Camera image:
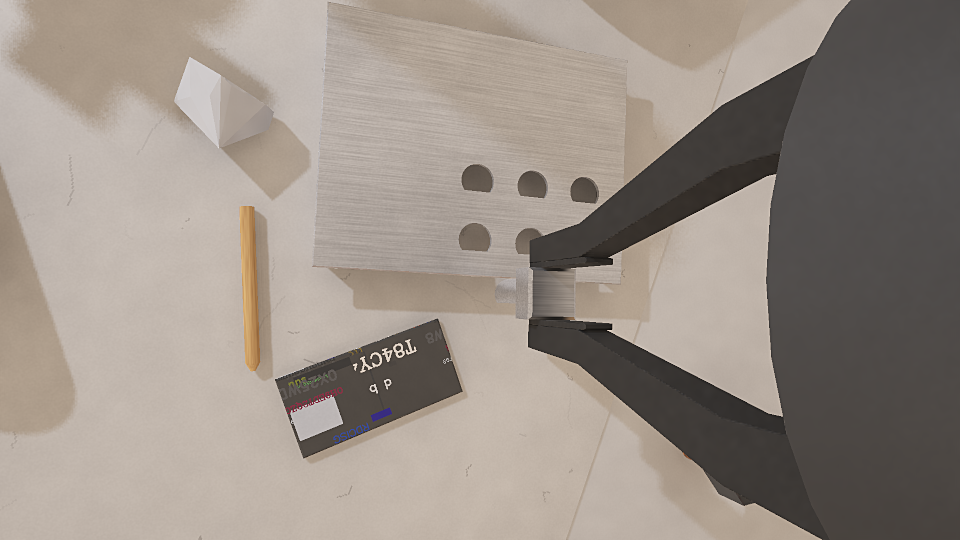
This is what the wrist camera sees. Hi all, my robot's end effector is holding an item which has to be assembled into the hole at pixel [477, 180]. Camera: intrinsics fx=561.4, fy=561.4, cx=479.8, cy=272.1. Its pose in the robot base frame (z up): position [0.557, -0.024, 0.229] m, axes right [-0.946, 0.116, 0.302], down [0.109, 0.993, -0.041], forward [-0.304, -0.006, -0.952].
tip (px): [509, 294]
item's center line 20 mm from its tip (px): [530, 294]
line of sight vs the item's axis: 20.5 degrees
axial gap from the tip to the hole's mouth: 6 mm
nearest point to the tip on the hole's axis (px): [483, 177]
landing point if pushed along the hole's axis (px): [503, 294]

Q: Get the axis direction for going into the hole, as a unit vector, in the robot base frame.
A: [0.00, 0.00, -1.00]

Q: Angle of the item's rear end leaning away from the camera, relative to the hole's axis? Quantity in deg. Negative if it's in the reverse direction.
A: 0.0

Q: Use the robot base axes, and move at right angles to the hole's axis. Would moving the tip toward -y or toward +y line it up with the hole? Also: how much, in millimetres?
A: 43 mm -y

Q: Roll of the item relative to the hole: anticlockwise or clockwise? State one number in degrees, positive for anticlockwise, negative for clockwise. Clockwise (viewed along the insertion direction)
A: +1.4

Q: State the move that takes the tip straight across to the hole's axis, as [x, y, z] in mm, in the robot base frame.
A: [4.7, -42.8, 0.0]
